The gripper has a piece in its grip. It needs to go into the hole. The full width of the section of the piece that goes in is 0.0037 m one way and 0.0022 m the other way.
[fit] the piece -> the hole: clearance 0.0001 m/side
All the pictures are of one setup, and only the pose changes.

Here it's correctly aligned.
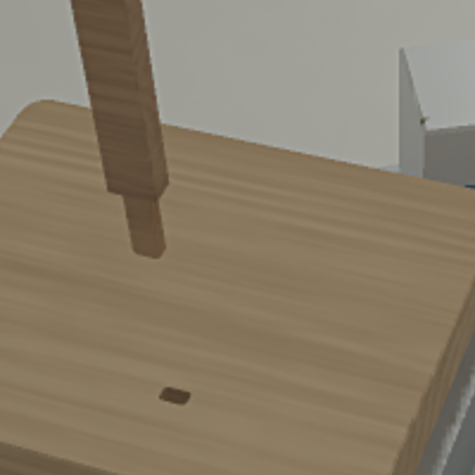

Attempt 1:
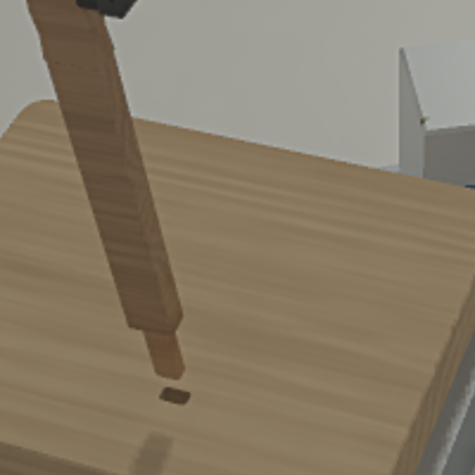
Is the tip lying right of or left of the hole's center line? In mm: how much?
0.0 mm
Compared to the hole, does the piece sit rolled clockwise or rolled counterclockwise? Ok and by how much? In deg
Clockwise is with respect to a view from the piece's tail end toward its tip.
0.0°
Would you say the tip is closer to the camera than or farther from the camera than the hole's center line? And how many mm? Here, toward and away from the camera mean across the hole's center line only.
0.0 mm
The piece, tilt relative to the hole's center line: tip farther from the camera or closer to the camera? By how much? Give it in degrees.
farther, 0.9°

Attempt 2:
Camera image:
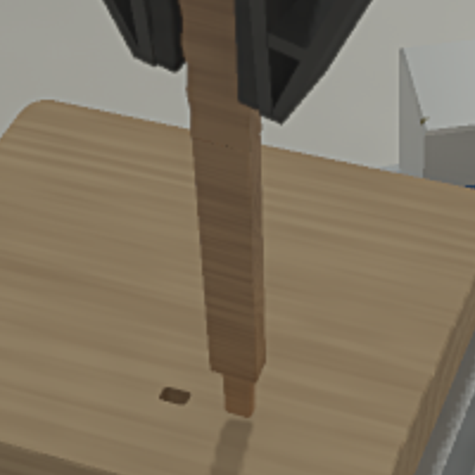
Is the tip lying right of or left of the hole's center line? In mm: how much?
right, 8.1 mm
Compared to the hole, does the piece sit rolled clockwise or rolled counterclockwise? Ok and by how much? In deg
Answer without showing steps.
counterclockwise, 1.7°
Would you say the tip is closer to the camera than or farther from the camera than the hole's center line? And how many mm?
closer, 4.8 mm
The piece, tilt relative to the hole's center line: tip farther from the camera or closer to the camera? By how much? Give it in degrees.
farther, 7.4°

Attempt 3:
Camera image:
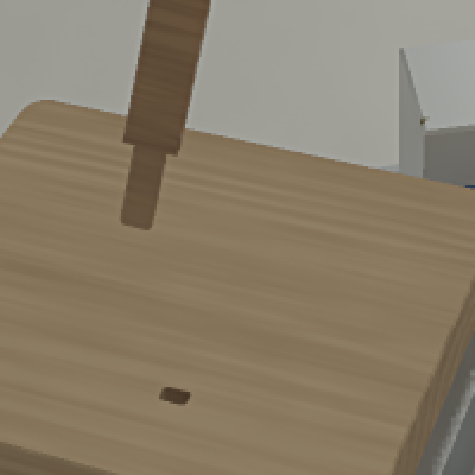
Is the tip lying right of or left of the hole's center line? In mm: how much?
left, 1.0 mm
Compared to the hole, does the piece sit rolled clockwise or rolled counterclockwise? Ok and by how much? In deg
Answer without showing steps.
counterclockwise, 15.0°
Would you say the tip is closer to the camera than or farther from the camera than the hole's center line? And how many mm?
closer, 1.0 mm
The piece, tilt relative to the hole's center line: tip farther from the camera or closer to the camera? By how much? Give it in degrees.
closer, 16.4°

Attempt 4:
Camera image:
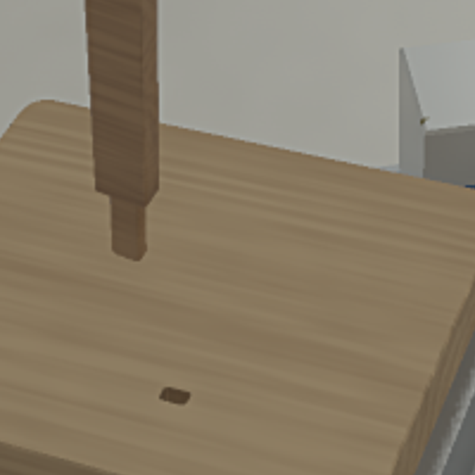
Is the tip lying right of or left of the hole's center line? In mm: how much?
left, 2.3 mm
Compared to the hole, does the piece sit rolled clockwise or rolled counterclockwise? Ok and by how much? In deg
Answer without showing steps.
clockwise, 2.3°
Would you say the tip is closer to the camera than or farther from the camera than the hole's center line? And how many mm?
closer, 2.9 mm
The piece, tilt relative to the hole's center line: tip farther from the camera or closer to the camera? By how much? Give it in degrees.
farther, 3.6°

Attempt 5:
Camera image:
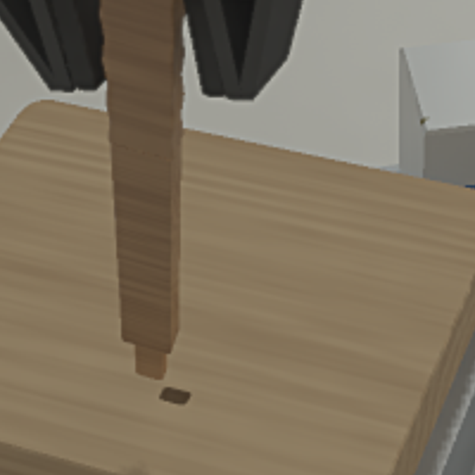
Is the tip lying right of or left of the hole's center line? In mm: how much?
left, 2.5 mm
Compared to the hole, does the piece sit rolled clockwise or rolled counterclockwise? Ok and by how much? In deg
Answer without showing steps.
counterclockwise, 5.3°
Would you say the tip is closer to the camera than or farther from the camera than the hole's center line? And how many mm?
closer, 1.2 mm
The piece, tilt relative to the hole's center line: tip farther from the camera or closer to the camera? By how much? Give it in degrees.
farther, 16.5°

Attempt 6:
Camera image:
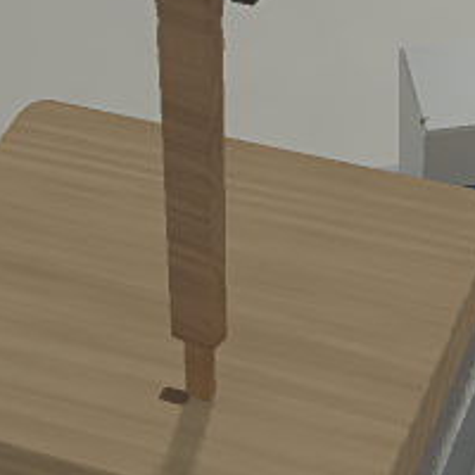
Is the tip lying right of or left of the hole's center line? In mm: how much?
right, 3.4 mm
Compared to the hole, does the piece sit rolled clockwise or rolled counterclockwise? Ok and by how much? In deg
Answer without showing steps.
clockwise, 8.9°
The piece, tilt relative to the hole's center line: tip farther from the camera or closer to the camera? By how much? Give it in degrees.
closer, 5.5°

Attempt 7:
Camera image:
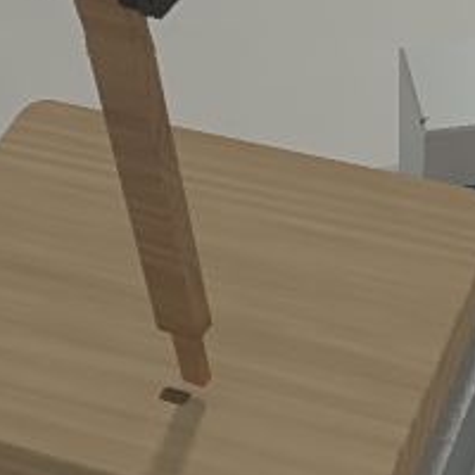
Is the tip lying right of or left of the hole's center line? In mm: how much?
right, 3.2 mm
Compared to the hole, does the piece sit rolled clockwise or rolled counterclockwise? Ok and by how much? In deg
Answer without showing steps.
clockwise, 8.2°
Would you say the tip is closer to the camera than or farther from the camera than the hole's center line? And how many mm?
farther, 0.8 mm
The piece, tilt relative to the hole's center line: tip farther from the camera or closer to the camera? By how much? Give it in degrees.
closer, 2.0°
